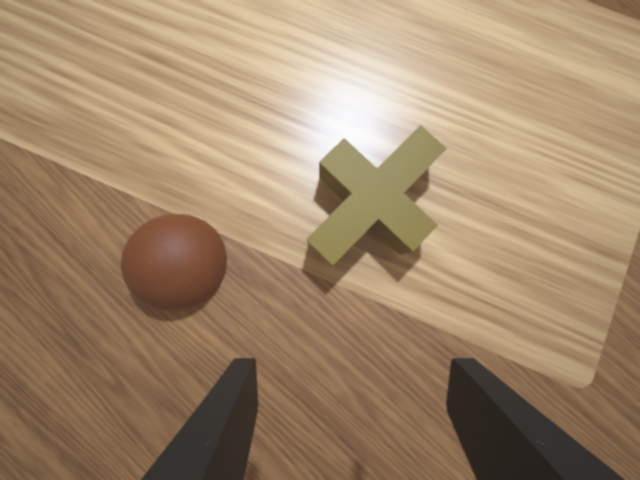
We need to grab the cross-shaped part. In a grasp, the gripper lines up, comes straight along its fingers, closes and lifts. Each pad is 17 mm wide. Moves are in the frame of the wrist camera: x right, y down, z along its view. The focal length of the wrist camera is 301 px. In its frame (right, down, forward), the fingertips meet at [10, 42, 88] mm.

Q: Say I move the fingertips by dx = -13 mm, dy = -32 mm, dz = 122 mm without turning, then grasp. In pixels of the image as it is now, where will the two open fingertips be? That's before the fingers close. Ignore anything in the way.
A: [275, 254] and [355, 254]

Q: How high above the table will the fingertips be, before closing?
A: 16 mm

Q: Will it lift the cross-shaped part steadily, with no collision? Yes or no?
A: No
